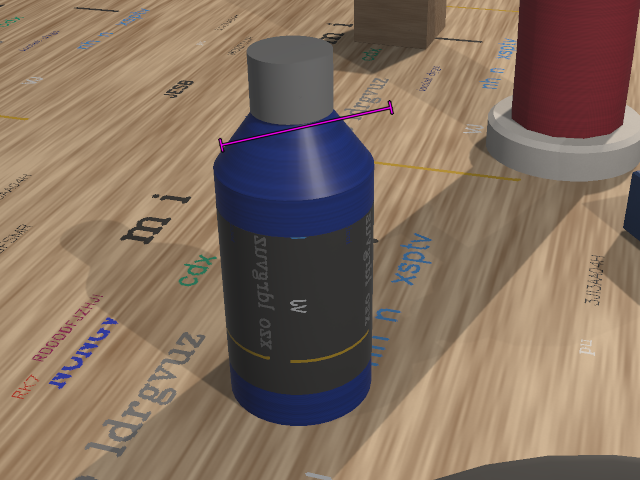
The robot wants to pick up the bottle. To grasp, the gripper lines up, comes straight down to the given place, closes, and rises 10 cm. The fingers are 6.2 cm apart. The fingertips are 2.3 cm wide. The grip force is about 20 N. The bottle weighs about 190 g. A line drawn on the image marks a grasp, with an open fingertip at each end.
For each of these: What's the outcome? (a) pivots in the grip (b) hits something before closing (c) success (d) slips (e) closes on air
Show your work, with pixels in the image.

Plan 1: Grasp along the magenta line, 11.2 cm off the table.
Open fingertips: (221, 145) and (390, 107)
Way in: clear.
The fingers overlap it by 2.3 cm from their tips.
Width at the pads: 2.8 cm
Once gripped, the pads press on it about 20° from head-on.
Weight: about 190 g
Center of mass: (297, 257), 0.7 cm horizontally from the middle of where it's gripped
The pads can hold that.
Answer: c
